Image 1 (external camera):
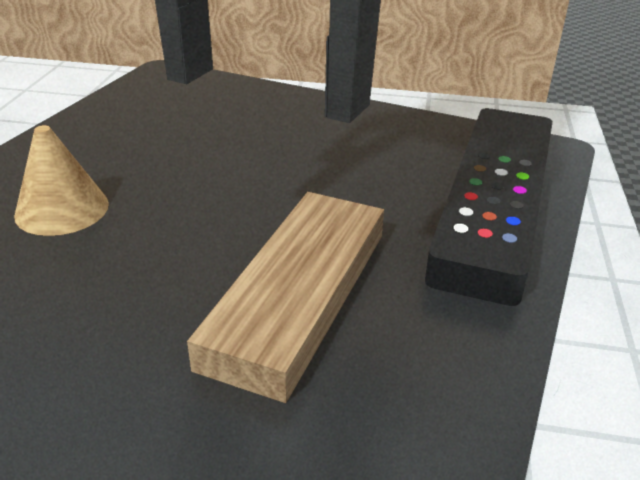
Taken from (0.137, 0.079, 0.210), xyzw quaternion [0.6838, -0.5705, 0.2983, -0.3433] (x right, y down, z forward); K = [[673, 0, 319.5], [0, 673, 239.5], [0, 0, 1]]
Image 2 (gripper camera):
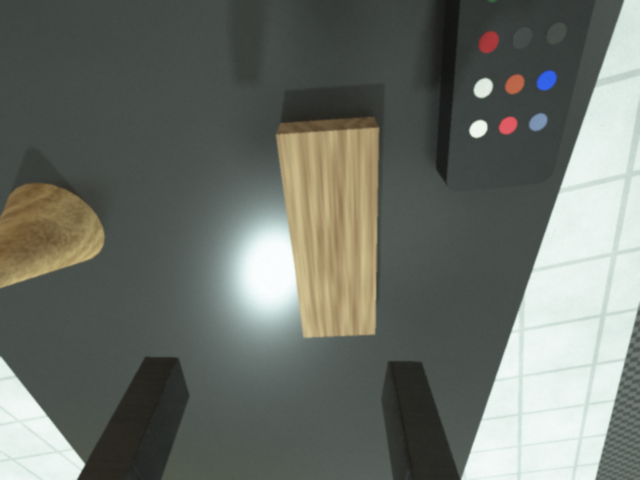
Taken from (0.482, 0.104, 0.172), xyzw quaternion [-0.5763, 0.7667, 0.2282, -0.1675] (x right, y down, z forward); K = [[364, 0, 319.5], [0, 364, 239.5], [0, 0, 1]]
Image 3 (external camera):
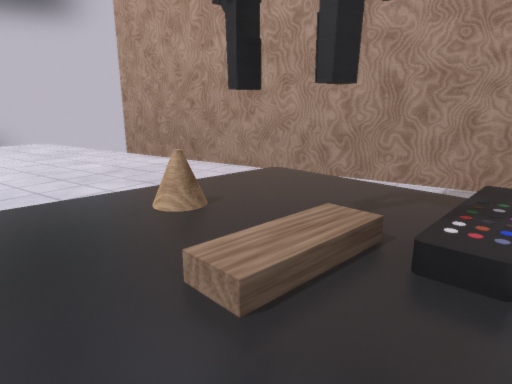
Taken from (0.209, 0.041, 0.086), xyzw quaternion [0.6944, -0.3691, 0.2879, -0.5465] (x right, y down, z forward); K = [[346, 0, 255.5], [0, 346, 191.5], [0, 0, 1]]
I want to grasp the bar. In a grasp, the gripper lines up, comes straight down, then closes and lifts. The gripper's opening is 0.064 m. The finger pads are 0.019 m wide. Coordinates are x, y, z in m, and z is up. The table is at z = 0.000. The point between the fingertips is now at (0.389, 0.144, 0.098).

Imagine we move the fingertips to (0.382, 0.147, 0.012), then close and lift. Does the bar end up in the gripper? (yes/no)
no
